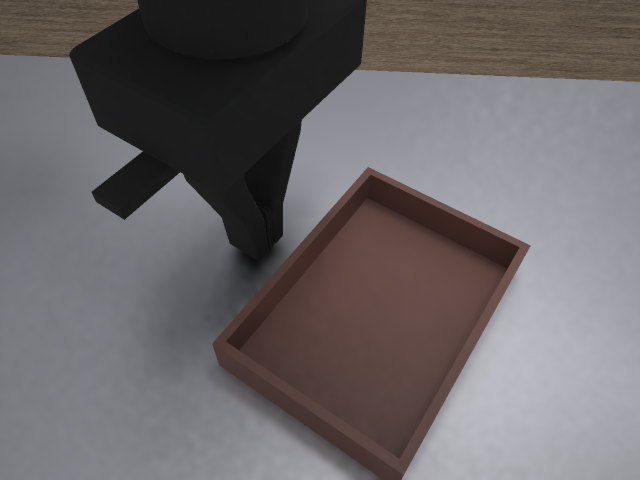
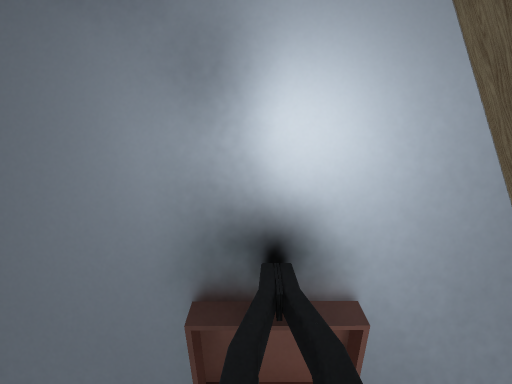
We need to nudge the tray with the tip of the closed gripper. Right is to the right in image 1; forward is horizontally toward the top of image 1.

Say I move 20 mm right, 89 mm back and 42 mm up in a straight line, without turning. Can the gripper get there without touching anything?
No.
